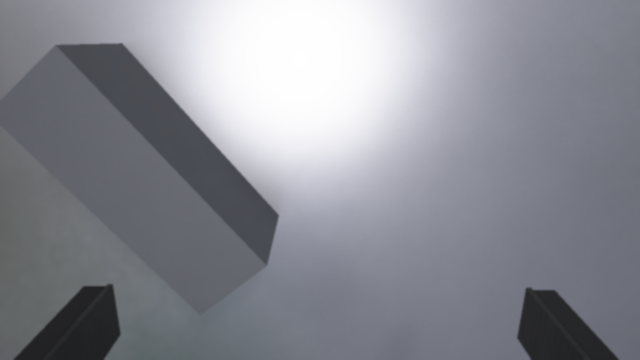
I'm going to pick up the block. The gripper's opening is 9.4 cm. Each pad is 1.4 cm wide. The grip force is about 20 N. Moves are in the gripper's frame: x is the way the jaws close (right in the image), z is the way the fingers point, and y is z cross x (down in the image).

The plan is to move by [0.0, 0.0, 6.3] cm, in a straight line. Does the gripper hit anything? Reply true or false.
true
